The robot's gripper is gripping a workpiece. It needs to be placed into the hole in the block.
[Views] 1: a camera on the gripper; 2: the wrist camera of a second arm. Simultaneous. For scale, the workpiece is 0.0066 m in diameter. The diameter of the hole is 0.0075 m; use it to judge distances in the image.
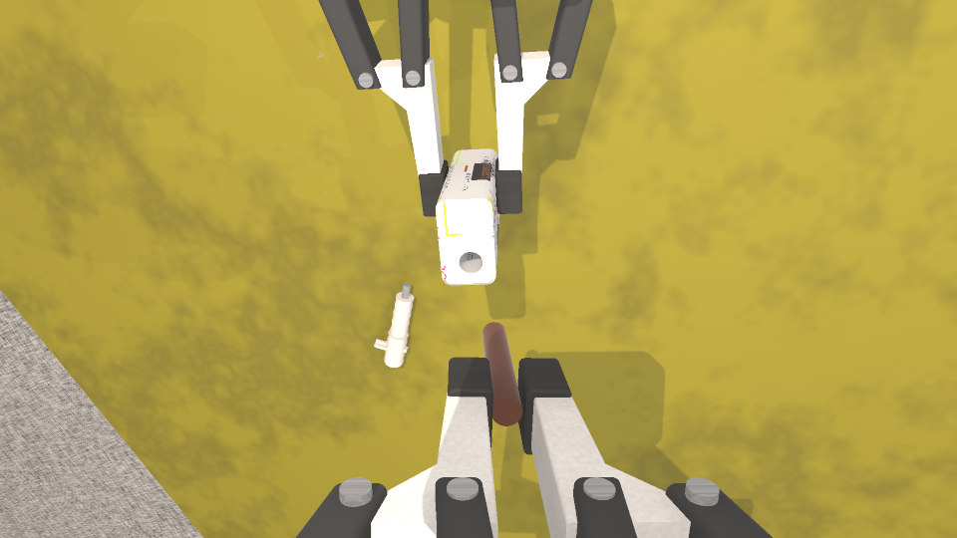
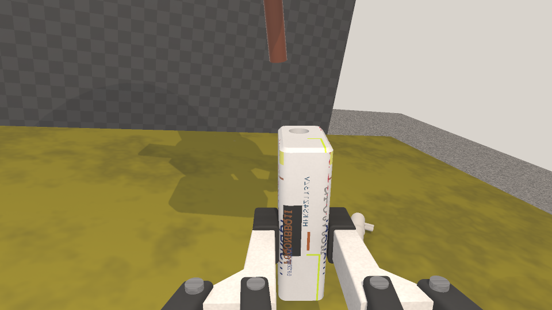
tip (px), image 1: (494, 332)
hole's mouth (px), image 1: (470, 262)
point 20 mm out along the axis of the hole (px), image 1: (466, 293)
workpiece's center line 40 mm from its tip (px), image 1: (505, 402)
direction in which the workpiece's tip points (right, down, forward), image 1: [-0.04, -0.27, 0.96]
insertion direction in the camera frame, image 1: [0.05, -0.44, 0.90]
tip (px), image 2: (278, 60)
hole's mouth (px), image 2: (298, 130)
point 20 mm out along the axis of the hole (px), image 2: (300, 76)
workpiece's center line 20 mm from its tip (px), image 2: (273, 2)
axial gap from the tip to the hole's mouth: 24 mm
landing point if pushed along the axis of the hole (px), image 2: (278, 123)
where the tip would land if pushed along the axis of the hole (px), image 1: (496, 291)
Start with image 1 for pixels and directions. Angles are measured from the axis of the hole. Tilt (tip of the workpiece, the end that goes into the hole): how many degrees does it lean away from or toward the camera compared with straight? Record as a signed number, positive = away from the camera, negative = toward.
11°
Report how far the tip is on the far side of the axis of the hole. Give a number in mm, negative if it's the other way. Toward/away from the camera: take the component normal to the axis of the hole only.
+9
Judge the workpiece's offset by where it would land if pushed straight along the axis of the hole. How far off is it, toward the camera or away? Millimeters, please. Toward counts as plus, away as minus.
-9 mm
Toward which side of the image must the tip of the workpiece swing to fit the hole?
Right
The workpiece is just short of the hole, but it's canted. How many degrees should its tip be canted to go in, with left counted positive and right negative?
-4°
